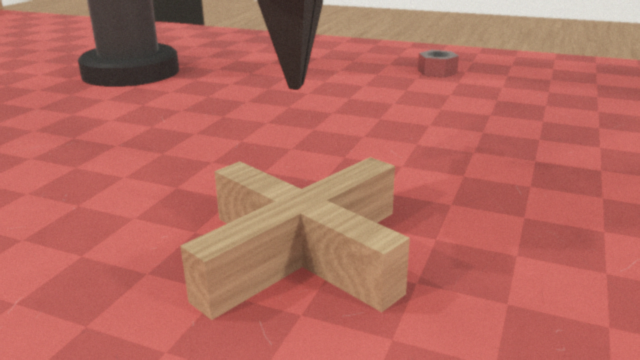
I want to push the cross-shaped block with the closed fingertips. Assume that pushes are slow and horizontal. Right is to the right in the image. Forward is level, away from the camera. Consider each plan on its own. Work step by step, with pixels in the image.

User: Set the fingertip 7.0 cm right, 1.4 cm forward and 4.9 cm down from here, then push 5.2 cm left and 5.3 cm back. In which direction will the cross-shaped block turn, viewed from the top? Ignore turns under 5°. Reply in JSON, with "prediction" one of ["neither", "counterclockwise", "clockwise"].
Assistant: Center of mass: (301, 227)
Path: (425, 163) to (335, 211)
Looking along the push, its line passes 0.1 cm left of the center of mass.
That leaves almost no lever to turn it.
Answer: {"prediction": "neither"}

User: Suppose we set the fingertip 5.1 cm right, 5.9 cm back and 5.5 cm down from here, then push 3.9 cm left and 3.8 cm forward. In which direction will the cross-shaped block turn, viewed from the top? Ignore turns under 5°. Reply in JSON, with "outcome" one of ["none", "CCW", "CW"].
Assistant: Center of mass: (301, 227)
Path: (408, 242) to (322, 203)
Looking along the push, its line passes 3.0 cm right of the center of mass.
Pushing on the right turns it counterclockwise.
Answer: {"outcome": "CCW"}

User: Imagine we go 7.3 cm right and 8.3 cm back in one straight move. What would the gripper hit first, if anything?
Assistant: Path of the gripper's tip: (296, 87) to (484, 152)
Height above the table: 6.3 cm to 6.3 cm
Nothing is in the way.
Answer: Nothing

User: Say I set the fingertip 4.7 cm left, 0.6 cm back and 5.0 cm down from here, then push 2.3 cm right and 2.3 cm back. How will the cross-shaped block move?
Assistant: Center of mass: (301, 227)
Path: (210, 182) to (248, 202)
Looking along the push, its line passes 0.1 cm right of the center of mass.
That leaves almost no lever to turn it.
Answer: It slides along with almost no turn.

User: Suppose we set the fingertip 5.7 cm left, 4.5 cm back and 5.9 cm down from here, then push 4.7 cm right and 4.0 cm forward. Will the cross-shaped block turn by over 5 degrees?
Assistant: Center of mass: (301, 227)
Path: (178, 236) to (281, 195)
Looking along the push, its line passes 4.6 cm left of the center of mass.
Pushing on the left turns it clockwise.
Answer: Yes

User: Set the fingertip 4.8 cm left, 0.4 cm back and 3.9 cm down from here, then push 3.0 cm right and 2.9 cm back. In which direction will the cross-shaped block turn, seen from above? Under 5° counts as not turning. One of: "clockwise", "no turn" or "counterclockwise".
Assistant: Center of mass: (301, 227)
Path: (208, 163) to (260, 187)
Looking along the push, its line passes 0.1 cm left of the center of mass.
That leaves almost no lever to turn it.
Answer: no turn

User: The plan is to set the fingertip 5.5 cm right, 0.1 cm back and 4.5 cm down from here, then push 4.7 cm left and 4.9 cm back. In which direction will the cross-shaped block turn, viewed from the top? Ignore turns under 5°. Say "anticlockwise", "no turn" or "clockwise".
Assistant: Center of mass: (301, 227)
Path: (401, 168) to (311, 214)
The line of the push goes through the center of mass.
That leaves almost no lever to turn it.
Answer: no turn
